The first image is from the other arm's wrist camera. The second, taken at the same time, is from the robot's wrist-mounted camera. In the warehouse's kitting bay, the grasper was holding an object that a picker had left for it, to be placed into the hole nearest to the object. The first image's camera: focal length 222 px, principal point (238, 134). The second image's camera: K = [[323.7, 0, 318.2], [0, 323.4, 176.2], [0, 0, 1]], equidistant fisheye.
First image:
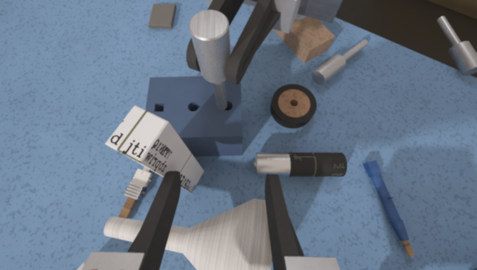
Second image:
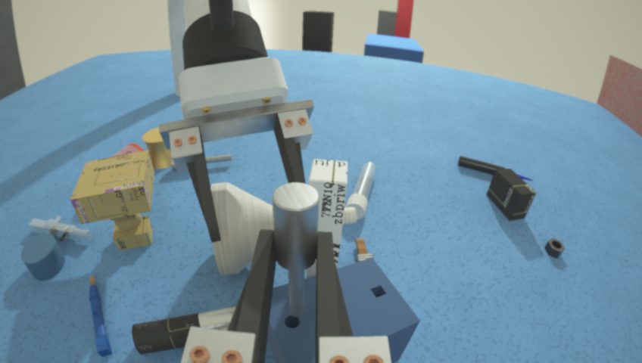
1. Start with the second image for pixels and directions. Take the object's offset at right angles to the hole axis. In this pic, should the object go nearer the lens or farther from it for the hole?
Nearer
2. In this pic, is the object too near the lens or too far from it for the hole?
Too far
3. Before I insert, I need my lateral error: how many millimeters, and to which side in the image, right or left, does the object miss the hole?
2.2 mm, right
